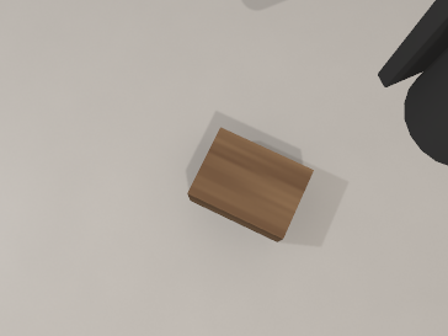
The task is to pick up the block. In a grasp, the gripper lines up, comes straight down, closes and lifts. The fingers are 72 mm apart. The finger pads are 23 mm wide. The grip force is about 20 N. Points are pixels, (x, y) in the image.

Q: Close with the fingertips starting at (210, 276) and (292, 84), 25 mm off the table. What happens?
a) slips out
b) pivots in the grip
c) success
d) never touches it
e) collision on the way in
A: d
